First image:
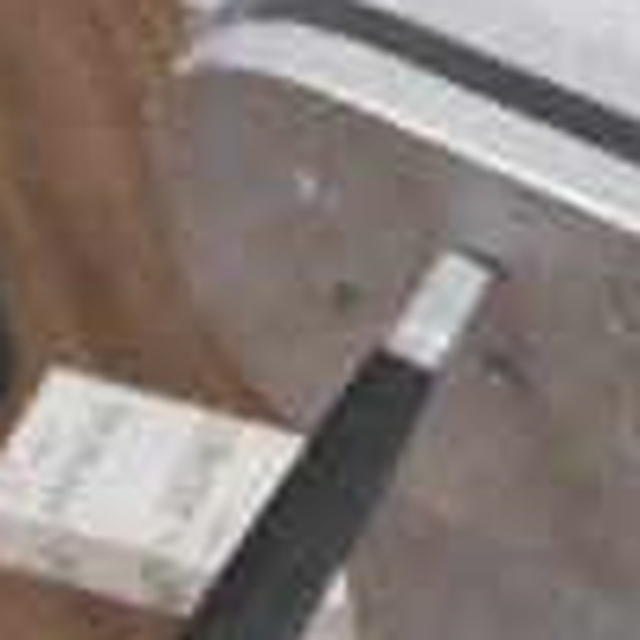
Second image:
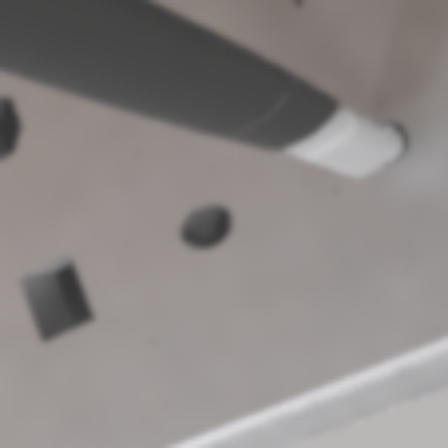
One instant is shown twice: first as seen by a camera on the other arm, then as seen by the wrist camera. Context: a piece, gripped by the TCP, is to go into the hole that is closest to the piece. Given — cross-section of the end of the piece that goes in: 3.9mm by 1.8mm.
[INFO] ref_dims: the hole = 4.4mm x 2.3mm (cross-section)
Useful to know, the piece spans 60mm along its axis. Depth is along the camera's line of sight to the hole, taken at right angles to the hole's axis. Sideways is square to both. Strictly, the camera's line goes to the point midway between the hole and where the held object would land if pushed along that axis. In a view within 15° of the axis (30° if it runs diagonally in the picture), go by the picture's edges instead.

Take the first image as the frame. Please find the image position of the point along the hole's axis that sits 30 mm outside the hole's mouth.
(203, 601)
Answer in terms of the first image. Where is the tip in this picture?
(468, 264)
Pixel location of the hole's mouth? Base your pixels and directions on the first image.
(479, 262)
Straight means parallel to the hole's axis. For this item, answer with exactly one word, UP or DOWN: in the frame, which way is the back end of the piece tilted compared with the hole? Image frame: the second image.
UP
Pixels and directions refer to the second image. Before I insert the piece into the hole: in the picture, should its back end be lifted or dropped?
Dropped
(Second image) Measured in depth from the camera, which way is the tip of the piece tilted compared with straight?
Toward the camera
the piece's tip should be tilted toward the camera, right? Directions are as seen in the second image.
no
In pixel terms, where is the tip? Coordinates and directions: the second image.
(375, 154)
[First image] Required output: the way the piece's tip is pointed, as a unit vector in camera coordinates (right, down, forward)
[0.47, -0.80, 0.37]
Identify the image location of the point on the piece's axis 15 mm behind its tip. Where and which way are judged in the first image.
(347, 460)
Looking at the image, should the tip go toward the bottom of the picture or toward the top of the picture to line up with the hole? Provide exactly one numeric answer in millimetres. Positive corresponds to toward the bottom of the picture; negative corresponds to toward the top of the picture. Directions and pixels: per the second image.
0
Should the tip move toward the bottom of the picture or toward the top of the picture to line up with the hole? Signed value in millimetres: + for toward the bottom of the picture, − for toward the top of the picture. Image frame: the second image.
0
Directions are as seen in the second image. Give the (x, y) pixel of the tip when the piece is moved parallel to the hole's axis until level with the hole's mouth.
(381, 153)
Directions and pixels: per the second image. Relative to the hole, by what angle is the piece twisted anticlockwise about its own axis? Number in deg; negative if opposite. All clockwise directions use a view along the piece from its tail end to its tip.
4
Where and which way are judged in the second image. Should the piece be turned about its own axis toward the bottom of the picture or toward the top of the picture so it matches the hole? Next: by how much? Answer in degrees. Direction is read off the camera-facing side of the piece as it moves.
4° down
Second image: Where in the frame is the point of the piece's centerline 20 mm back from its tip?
(158, 67)
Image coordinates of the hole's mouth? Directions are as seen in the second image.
(374, 148)
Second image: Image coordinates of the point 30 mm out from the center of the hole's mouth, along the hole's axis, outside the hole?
(75, 185)
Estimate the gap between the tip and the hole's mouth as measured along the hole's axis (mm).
1
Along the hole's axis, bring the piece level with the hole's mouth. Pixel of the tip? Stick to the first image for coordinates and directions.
(474, 256)
